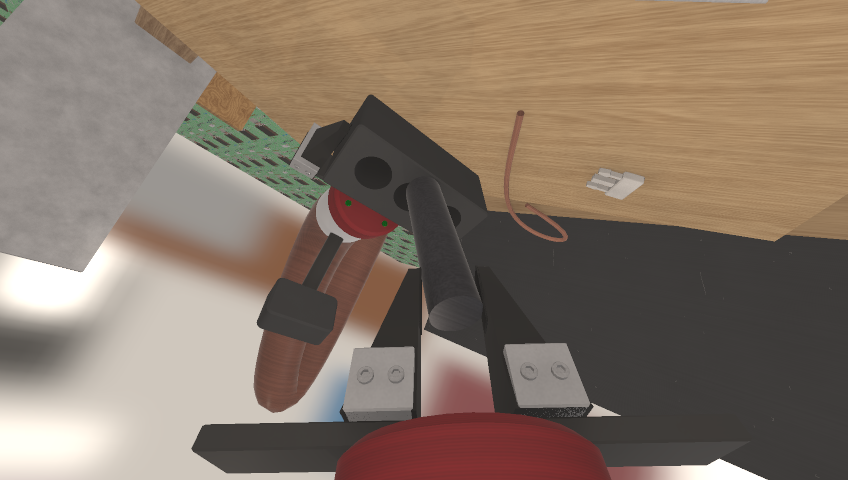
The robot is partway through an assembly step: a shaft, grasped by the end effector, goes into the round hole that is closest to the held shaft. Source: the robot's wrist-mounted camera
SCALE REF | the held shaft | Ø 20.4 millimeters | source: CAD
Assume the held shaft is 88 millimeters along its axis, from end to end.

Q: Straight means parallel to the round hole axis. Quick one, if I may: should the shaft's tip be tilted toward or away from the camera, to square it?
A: Toward
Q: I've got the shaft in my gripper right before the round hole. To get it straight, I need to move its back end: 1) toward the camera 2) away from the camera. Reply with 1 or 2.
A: 2
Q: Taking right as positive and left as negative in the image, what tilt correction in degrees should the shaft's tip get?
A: 8°
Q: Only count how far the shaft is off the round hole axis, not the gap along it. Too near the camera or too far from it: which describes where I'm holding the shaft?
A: Too near the camera.
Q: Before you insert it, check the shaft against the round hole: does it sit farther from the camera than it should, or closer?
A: Closer
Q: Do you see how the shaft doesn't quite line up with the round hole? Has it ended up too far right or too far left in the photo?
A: It's ended up too far right.
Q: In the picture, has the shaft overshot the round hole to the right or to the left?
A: It has overshot to the right.
